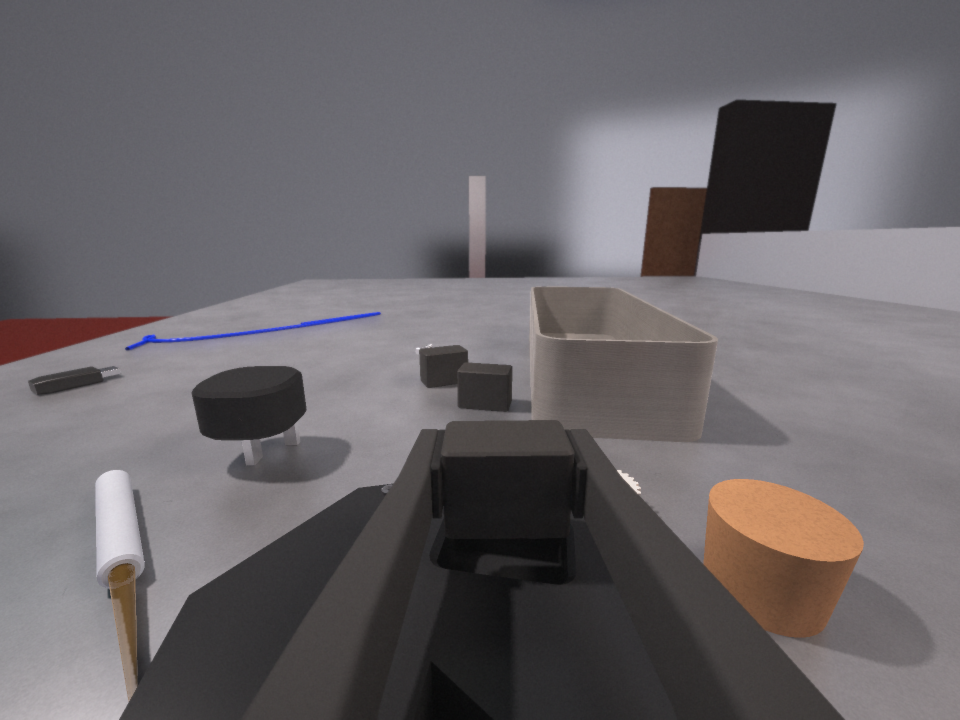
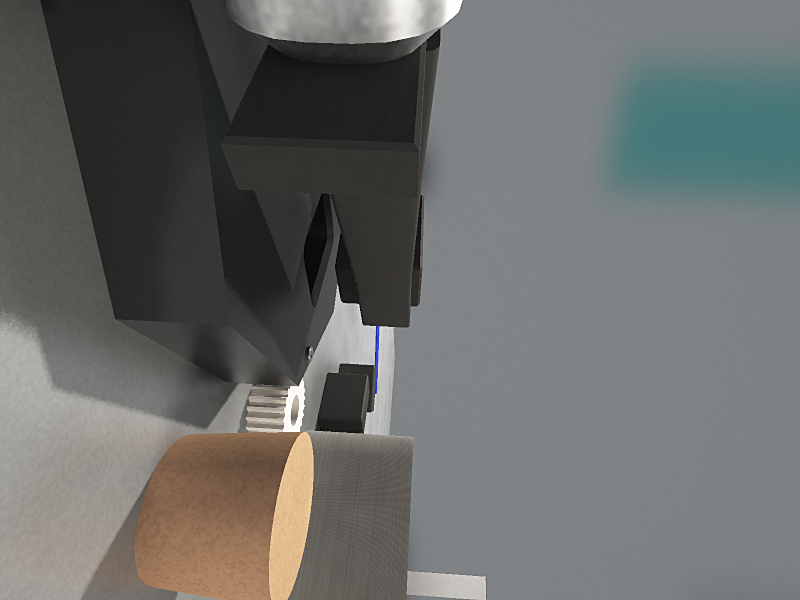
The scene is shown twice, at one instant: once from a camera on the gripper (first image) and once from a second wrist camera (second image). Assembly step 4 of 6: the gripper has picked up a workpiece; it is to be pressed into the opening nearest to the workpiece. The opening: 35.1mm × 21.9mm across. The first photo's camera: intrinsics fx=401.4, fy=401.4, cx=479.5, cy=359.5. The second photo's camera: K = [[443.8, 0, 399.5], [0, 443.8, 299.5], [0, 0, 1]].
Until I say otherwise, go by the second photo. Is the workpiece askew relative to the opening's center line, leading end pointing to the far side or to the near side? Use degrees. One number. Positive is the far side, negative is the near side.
-1
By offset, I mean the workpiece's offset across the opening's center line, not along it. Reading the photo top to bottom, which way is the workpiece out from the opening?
Toward the bottom
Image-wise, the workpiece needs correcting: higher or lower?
Higher
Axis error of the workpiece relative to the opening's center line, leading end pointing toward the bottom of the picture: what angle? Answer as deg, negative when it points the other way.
0
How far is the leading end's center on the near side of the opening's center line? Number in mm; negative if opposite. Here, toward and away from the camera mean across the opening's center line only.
-1
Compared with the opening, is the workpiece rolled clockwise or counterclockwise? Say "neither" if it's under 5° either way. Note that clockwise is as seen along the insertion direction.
Counterclockwise
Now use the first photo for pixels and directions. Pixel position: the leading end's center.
(505, 516)
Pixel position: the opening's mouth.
(504, 540)
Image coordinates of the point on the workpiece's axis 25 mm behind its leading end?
(505, 435)
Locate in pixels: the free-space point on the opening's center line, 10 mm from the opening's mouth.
(505, 510)
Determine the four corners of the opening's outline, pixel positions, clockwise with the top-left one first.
(453, 509), (566, 522), (568, 580), (433, 561)
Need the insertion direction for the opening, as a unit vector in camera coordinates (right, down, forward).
[0.00, 0.96, 0.28]
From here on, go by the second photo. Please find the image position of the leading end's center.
(344, 246)
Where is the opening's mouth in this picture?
(320, 243)
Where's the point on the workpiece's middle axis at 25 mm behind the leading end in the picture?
(421, 250)
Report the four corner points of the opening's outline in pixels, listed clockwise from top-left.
(327, 184), (333, 237), (314, 306), (304, 251)
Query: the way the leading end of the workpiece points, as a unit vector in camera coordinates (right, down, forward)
[-1.00, -0.05, 0.02]
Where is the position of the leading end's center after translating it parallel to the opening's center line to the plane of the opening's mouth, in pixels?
(321, 245)
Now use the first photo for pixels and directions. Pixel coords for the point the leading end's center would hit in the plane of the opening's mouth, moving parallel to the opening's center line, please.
(504, 538)
